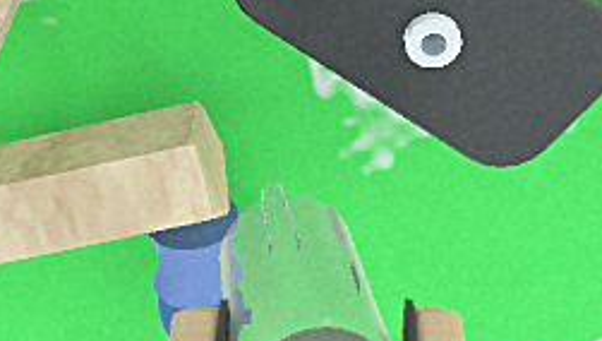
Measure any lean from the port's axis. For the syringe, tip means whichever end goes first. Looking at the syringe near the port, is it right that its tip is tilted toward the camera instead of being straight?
No
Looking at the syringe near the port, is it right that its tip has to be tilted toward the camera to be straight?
Yes
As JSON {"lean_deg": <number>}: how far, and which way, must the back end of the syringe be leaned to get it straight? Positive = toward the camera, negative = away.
{"lean_deg": -13}
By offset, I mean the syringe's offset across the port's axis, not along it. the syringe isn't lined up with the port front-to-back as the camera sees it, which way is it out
back, away from the camera
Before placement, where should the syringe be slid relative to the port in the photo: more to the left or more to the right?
It should be slid more to the right.
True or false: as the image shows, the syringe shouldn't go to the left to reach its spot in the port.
True
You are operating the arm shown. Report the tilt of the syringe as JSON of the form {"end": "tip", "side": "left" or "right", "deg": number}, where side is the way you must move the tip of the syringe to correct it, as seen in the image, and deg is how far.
{"end": "tip", "side": "right", "deg": 9}
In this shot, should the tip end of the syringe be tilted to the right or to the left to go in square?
It should be tilted to the right.
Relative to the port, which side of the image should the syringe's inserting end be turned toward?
Right
